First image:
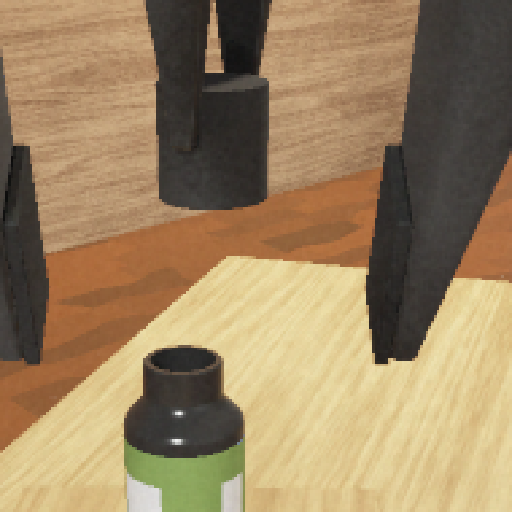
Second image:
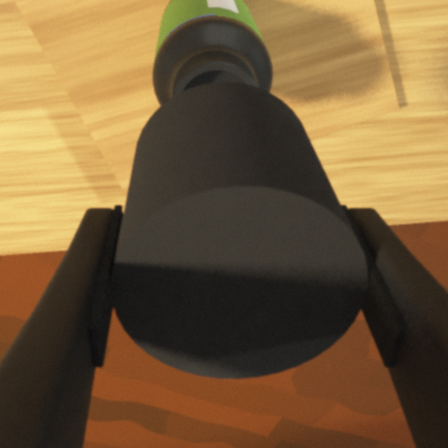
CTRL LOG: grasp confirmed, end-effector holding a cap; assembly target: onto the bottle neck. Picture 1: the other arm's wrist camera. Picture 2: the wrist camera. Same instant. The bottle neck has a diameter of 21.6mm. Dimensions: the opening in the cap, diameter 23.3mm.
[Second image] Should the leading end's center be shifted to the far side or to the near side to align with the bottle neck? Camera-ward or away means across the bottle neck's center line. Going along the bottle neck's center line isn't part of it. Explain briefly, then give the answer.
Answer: The second image: leading end at (222, 164), bottle neck at (216, 105)
The first image: leading end at (213, 196), bottle neck at (182, 359)
Let g be the gap along the axis, d the offset away from the second image's camera, and s the offset to the right in the second image
s ≈ -0.3 mm
In the second image it looks 9.3 mm out along the axis: 0.39 g + 0.92 d = 9.3
In the first image it looks 40.7 mm out along the axis: 0.93 g + 0.12 d - 0.35 s = 40.7
Solving: g = 44.8 mm, d = -8.9 mm
Answer: far side
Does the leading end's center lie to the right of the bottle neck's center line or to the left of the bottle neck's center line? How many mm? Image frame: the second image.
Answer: left, 0.3 mm
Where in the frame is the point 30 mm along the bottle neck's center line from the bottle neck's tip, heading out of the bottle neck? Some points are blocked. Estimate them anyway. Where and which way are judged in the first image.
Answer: (180, 251)
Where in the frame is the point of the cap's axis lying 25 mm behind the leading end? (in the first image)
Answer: (212, 95)
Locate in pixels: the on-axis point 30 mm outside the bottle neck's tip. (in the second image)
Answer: (224, 166)
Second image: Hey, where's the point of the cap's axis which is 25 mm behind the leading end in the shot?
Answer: (235, 273)
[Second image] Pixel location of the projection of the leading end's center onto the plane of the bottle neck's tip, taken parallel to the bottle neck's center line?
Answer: (210, 70)
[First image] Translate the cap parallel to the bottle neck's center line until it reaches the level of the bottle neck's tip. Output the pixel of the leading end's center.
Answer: (215, 362)
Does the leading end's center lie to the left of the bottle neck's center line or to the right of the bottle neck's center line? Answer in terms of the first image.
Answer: right
